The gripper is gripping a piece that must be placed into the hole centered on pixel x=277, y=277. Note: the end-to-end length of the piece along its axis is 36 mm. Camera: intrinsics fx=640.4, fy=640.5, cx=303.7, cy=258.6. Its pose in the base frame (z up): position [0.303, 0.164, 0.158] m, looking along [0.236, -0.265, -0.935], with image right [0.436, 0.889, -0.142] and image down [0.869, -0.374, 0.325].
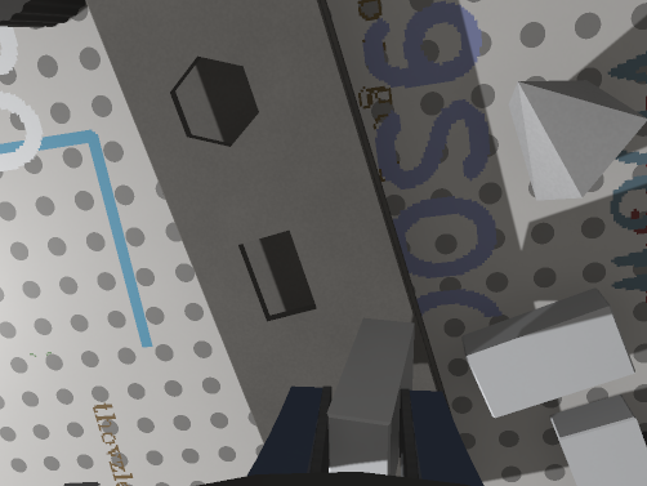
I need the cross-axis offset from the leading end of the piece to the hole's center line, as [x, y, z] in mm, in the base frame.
[-25.6, -17.7, 0.0]

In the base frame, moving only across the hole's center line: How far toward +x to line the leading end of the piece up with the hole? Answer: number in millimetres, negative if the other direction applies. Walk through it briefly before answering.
Move to the right ≈ -29.7 mm, along [0.62, 0.79, 0.00]
Move further from the camera ≈ -9.3 mm, along [0.79, -0.62, 0.00]
x: -29.7 × 0.62 + -9.3 × 0.79 = -25.8 mm
Answer: -25.8

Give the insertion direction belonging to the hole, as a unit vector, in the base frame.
[0.00, 0.00, -1.00]

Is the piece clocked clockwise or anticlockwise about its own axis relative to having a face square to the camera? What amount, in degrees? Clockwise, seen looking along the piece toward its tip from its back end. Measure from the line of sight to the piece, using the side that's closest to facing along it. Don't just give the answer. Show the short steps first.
Across its tip, its midline runs from [365, 352] to [411, 357]
Square to the camera, that would run from [366, 348] to [410, 362]
So it's rolled about 12° anticlockwise
Answer: anticlockwise, 12 deg

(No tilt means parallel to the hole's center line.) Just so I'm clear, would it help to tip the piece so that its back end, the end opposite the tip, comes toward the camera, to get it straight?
Yes

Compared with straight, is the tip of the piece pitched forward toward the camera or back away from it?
The tip is pitched forward toward the camera.

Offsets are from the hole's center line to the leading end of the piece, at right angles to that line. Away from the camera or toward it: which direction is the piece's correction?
Toward the camera.

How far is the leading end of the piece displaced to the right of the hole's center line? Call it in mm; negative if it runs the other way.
29.7

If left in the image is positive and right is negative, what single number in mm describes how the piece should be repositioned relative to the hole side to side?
+29.7 mm

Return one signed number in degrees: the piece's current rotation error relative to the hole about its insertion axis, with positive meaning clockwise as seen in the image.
17

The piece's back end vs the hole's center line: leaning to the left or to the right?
left

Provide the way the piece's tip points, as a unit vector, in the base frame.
[-0.04, 0.16, -0.99]

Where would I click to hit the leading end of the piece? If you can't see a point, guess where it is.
[388, 355]

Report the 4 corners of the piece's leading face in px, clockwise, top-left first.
[365, 318], [412, 323], [410, 390], [365, 384]

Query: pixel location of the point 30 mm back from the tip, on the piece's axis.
[364, 440]

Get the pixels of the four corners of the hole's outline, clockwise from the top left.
[238, 244], [289, 230], [317, 308], [266, 321]

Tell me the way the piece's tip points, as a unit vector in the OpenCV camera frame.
[0.27, -0.41, 0.87]

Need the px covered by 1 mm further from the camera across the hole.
3.9

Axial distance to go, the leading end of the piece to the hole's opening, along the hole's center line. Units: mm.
7.2 mm

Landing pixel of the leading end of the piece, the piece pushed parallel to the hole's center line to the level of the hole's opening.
[389, 341]

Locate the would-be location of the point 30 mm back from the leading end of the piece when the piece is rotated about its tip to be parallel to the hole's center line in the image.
[385, 429]
